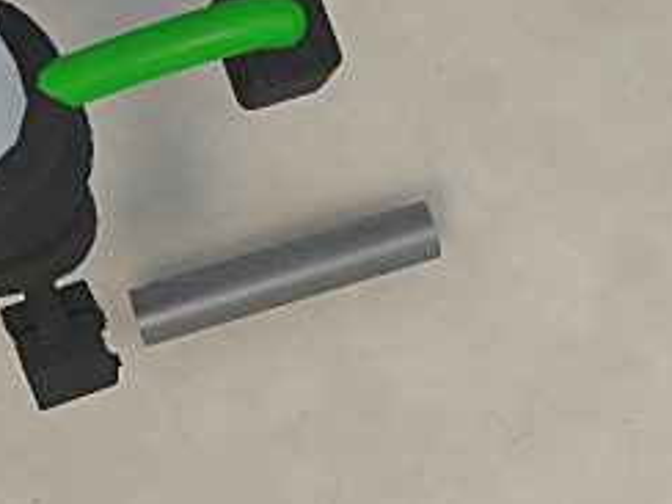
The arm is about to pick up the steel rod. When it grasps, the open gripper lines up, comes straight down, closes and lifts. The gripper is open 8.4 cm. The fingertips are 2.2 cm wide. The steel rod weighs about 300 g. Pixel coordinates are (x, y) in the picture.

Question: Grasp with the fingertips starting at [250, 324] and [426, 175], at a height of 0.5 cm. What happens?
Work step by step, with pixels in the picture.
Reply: Way in: a finger hits the steel rod at [229, 297].
Answer: A finger hits the steel rod on the way in.
